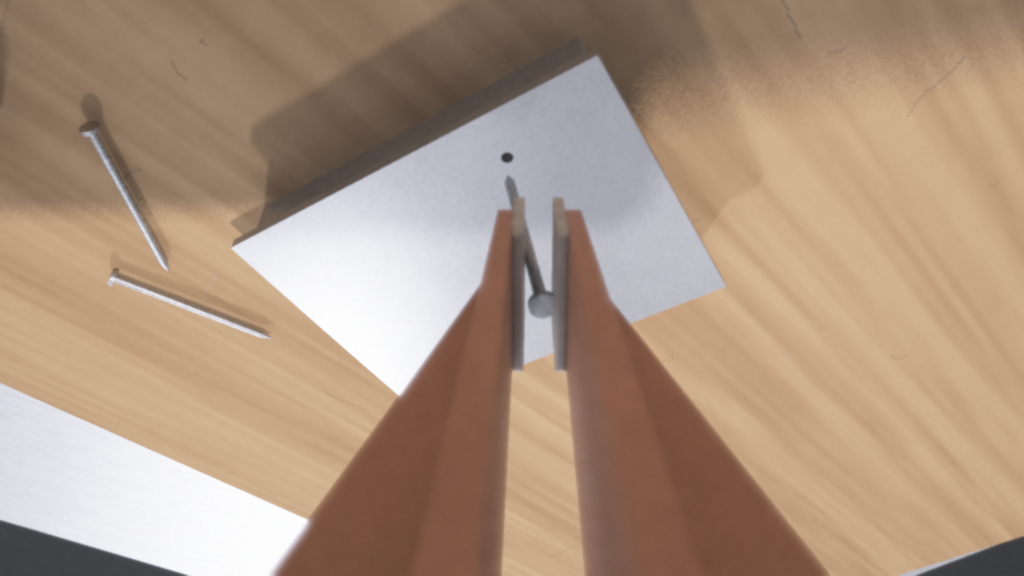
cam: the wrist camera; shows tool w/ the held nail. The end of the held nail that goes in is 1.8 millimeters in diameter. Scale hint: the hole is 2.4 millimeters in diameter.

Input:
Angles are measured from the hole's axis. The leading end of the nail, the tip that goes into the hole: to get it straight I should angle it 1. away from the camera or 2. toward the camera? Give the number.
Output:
2
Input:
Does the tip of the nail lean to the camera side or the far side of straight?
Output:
It leans to the far side, by 9.8°.
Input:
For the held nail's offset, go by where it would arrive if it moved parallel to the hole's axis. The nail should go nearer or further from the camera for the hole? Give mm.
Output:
Further, 2.5 mm.
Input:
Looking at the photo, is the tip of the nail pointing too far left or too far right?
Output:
It's pointing too far left.
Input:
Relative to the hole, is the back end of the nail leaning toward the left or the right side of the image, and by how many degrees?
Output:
Toward the right side, 6.6 degrees
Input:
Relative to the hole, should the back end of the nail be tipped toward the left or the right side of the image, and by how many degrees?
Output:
Toward the left side, 6.6 degrees
